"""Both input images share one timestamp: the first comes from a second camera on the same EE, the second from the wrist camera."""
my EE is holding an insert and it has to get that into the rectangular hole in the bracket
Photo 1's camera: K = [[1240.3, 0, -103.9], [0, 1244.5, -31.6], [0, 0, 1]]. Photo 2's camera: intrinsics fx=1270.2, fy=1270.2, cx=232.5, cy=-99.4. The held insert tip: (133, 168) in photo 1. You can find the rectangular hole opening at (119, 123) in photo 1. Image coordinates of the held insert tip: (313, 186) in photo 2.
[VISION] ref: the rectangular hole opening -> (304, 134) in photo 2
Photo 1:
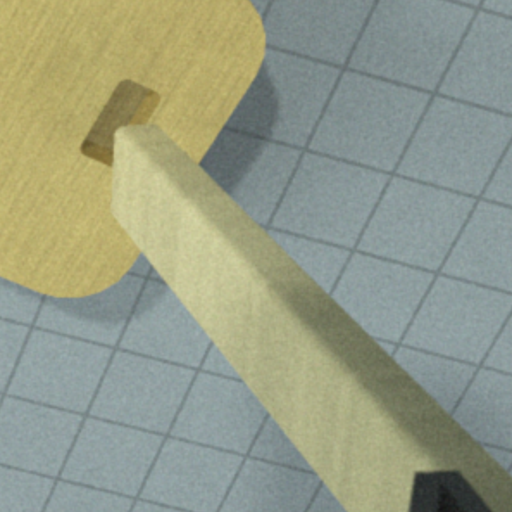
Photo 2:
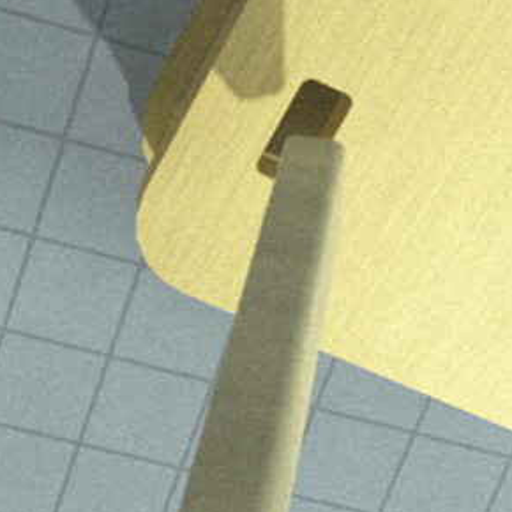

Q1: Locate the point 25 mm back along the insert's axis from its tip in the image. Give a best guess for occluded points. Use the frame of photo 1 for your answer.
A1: (219, 264)

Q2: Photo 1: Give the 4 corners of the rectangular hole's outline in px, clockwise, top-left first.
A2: (122, 76), (164, 95), (117, 169), (76, 152)

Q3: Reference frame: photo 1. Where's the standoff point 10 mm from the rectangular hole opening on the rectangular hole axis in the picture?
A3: (130, 161)

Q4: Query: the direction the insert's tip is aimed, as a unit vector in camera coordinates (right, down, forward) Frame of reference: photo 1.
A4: [-0.21, -0.28, 0.94]

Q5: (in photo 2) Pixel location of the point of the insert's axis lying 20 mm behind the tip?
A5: (283, 313)

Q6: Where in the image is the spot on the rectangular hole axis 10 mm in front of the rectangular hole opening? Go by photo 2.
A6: (312, 178)

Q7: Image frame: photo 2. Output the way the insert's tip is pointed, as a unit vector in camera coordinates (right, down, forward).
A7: [0.19, -0.36, 0.91]

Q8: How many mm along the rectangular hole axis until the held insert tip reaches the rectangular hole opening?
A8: 11.8 mm

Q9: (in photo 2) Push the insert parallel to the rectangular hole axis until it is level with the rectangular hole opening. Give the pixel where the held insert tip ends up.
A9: (303, 134)

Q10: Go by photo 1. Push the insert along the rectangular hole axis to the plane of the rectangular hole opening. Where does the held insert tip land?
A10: (120, 123)

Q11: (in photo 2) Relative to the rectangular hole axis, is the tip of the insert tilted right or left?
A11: Right

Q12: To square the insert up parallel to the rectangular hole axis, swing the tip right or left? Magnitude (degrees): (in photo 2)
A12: 14 degrees left

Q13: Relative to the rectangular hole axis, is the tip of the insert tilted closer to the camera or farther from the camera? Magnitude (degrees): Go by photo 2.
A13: 2 degrees closer

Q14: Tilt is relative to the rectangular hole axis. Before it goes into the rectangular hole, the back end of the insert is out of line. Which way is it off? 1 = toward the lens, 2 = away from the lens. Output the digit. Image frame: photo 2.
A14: 2

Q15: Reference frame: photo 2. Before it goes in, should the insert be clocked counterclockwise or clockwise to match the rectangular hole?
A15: clockwise

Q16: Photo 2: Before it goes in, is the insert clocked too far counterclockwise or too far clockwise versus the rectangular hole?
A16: counterclockwise

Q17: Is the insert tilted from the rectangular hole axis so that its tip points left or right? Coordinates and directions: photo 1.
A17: Left

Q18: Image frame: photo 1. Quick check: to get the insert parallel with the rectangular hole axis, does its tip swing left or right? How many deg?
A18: 14 degrees right
